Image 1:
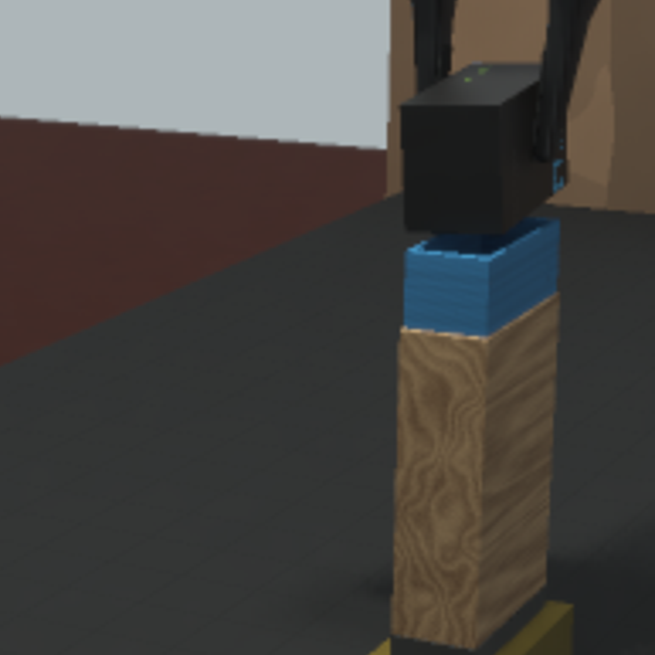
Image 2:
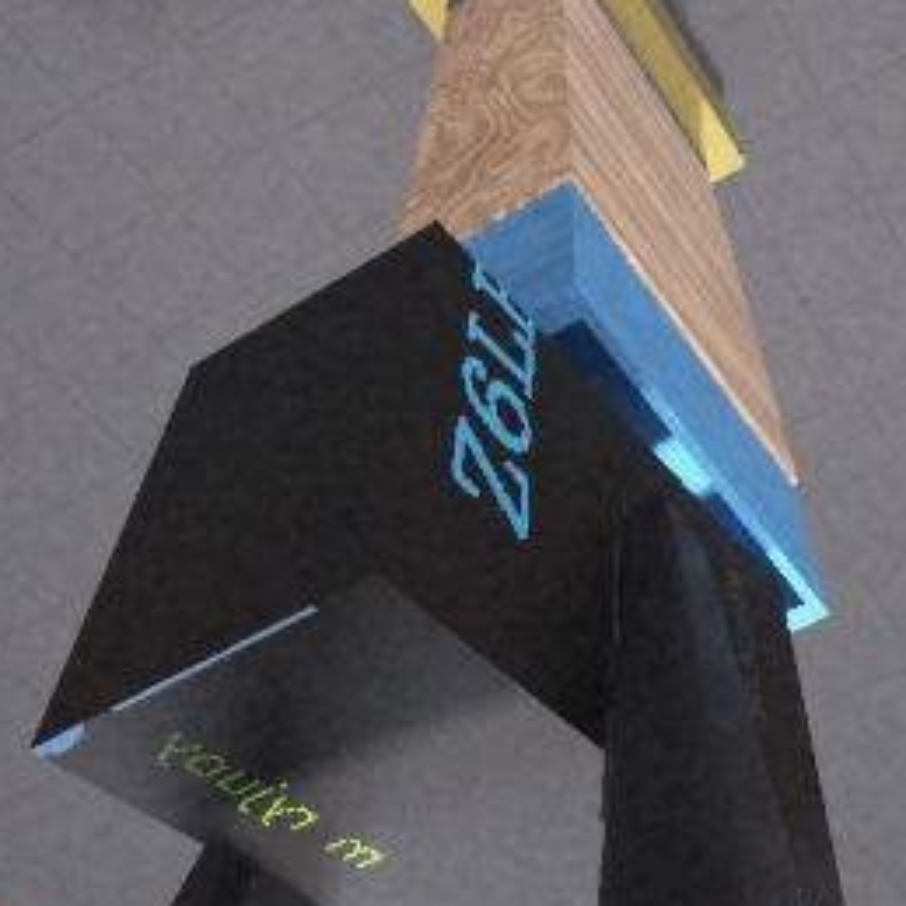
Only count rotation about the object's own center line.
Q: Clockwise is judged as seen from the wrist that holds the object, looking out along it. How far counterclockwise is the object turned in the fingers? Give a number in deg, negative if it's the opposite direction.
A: 3
